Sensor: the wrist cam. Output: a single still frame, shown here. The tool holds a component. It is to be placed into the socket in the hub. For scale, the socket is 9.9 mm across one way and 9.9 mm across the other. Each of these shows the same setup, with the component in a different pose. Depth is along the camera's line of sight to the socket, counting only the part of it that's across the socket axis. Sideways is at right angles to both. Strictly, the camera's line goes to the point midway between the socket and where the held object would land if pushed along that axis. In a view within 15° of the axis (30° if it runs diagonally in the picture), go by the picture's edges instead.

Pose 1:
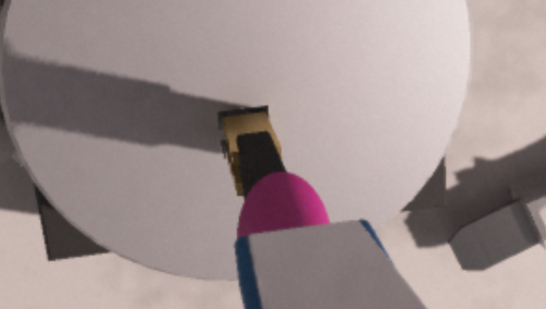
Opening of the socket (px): (244, 132)
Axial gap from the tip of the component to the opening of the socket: 0.9 mm

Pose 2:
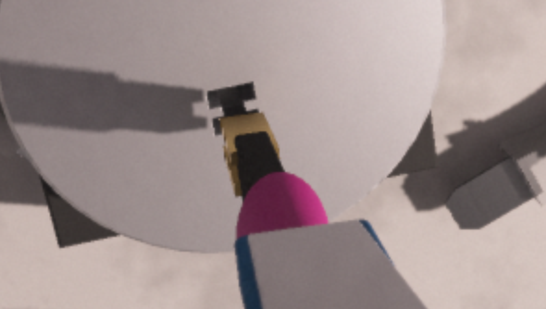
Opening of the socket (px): (233, 109)
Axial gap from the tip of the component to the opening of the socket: 9.0 mm

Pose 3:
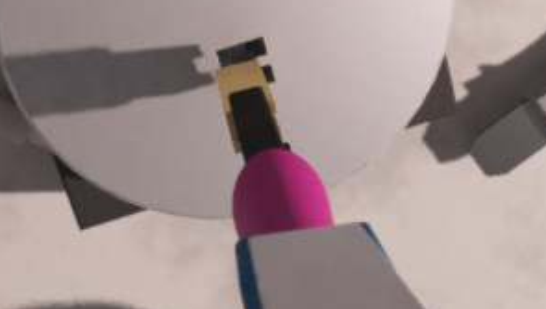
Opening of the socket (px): (245, 66)
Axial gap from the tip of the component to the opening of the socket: 7.6 mm

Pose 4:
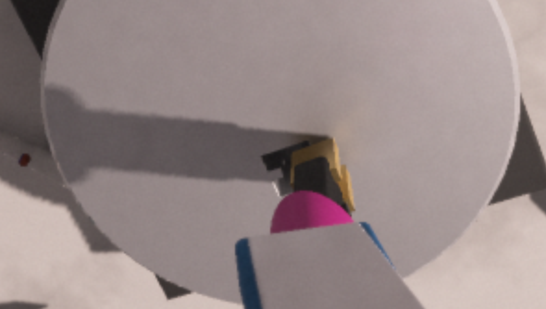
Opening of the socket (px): (293, 169)
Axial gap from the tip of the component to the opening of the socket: 1.2 mm

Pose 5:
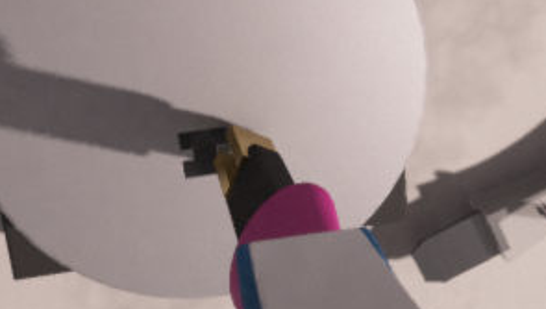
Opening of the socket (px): (205, 152)
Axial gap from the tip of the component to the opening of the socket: 2.3 mm

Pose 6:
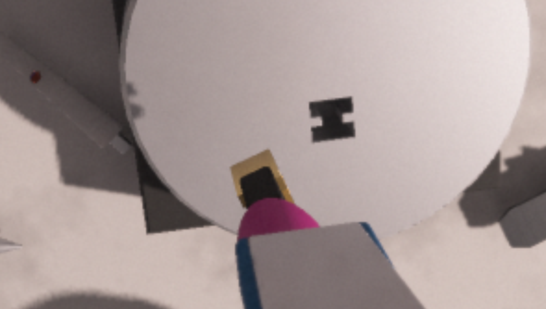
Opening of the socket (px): (332, 119)
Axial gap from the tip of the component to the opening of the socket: 22.9 mm

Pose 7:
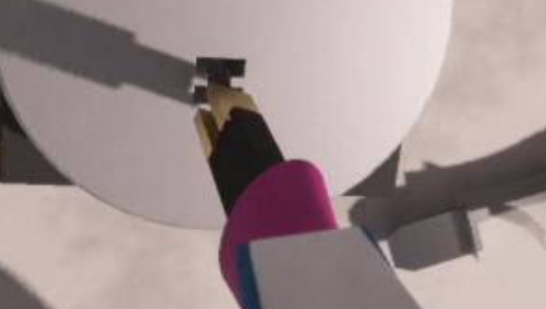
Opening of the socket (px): (219, 81)
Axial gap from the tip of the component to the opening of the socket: 6.4 mm

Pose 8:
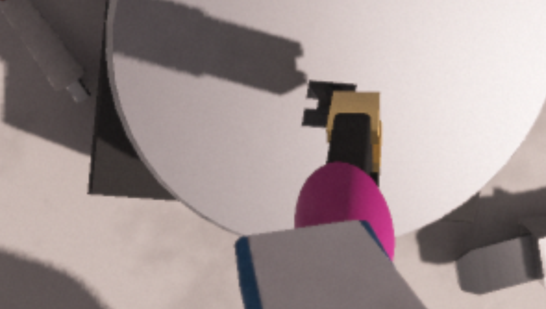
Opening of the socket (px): (329, 105)
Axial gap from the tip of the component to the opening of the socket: 9.9 mm
